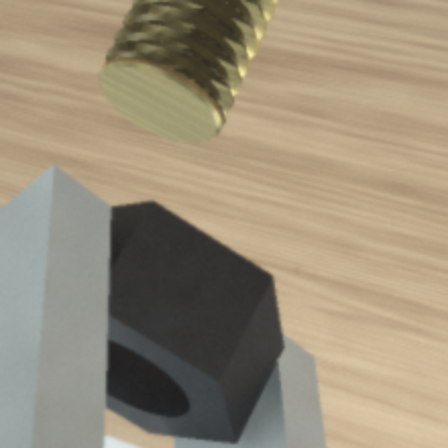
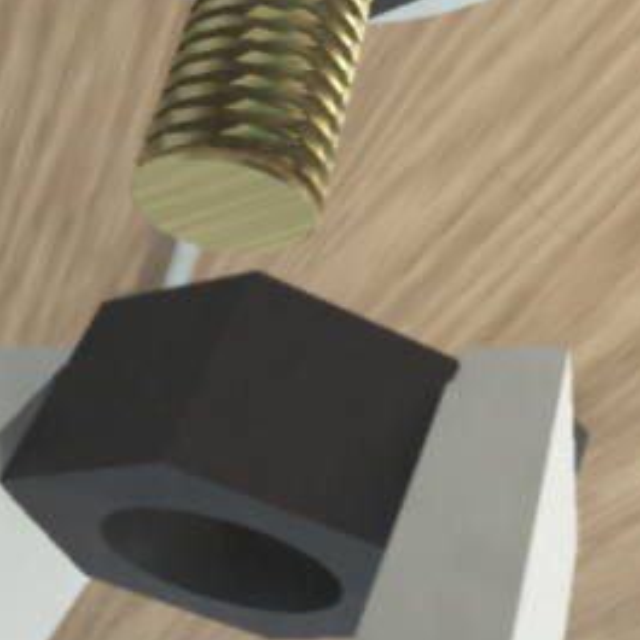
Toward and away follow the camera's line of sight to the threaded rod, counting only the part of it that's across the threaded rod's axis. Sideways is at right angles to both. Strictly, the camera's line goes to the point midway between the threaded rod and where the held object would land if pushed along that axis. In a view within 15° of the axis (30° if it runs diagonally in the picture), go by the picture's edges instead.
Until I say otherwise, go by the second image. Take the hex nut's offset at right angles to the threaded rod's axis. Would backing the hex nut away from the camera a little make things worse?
No
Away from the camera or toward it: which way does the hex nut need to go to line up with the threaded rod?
away
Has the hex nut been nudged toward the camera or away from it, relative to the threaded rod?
Toward it
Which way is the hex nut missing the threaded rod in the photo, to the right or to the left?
It's missing it to the right.
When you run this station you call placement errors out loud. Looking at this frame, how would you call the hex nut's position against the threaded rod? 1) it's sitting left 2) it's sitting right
2
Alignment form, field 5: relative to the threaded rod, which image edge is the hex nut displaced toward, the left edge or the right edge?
Right edge
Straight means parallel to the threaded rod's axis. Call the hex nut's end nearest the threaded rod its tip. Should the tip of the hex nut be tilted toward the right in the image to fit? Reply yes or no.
no
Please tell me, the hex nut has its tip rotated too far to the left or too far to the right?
Too far to the right.
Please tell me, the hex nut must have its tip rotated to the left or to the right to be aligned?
To the left.
